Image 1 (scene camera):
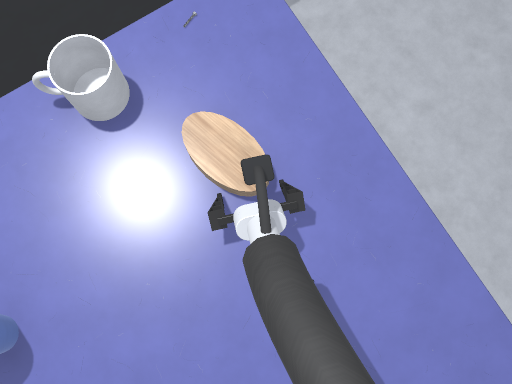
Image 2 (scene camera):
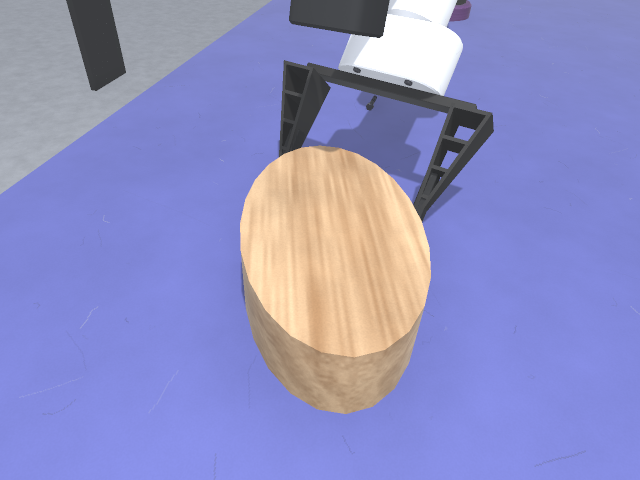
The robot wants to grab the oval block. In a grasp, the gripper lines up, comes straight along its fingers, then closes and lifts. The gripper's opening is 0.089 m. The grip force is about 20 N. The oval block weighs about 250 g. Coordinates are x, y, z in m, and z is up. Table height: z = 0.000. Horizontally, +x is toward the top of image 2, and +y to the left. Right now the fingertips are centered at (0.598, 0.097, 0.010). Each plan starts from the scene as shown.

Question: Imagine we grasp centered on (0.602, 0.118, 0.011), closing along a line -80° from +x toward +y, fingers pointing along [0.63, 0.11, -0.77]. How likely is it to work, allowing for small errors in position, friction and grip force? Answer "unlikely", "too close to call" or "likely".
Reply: too close to call

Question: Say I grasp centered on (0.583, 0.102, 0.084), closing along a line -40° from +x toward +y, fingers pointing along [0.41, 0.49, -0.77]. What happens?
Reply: The fingers miss it, and close on air.

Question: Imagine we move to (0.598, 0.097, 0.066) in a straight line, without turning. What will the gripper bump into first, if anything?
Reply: Nothing

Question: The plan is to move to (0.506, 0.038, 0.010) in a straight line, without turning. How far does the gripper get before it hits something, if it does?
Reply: About 0.015 m

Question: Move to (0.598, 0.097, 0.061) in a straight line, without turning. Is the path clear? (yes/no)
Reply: yes

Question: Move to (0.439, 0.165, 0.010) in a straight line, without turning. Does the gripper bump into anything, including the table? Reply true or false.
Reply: true
